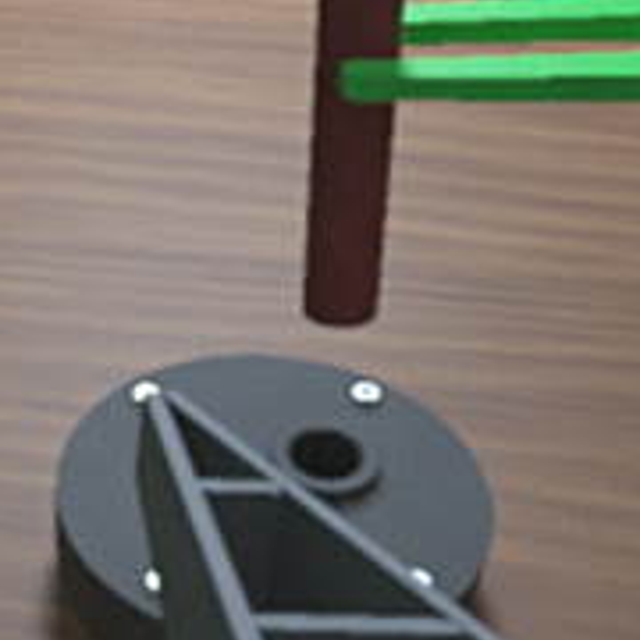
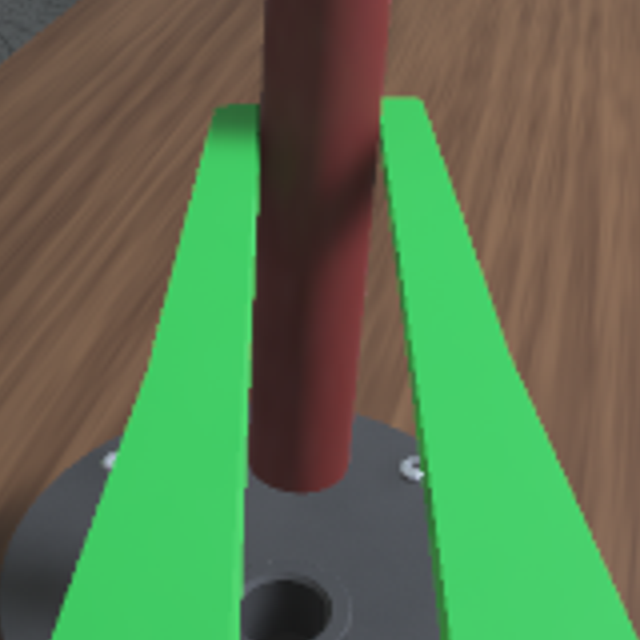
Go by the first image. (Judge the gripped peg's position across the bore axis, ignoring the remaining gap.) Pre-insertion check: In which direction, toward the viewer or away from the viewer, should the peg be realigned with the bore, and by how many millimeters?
Toward the viewer, 4.4 mm
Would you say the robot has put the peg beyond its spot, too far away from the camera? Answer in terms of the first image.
Yes
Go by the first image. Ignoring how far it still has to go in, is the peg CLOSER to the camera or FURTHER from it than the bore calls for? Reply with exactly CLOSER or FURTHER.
FURTHER
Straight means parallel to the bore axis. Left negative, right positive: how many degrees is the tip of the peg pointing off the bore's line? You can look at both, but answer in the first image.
5°
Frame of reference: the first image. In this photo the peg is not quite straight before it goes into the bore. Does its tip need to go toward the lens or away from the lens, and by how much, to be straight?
Away from the lens, 4°
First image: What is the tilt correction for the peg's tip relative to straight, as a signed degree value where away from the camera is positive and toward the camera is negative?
+4°
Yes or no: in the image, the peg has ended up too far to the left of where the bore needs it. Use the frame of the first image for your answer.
Yes
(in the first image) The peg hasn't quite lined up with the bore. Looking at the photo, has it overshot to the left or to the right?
It has overshot to the left.
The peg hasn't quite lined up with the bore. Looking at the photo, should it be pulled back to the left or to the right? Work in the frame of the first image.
It should be pulled back to the right.
